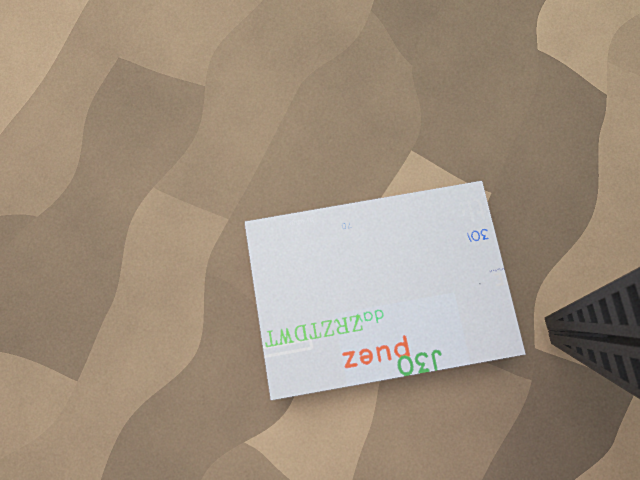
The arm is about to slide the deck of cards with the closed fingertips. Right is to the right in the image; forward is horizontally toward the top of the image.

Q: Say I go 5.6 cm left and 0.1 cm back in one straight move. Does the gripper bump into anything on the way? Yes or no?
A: Yes
